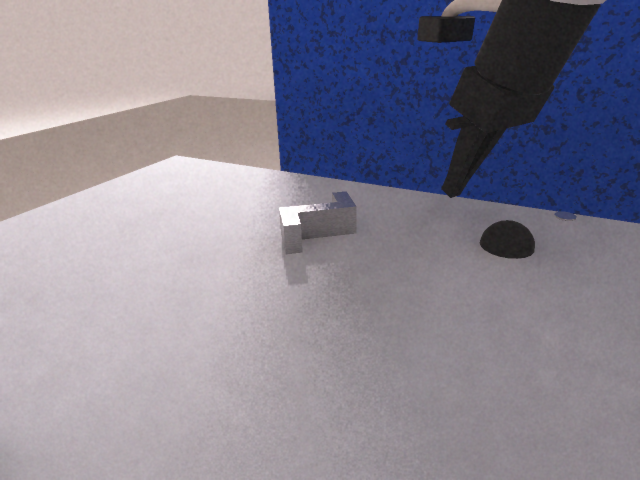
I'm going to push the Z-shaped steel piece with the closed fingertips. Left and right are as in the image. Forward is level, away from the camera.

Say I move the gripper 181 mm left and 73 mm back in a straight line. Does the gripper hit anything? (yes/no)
yes
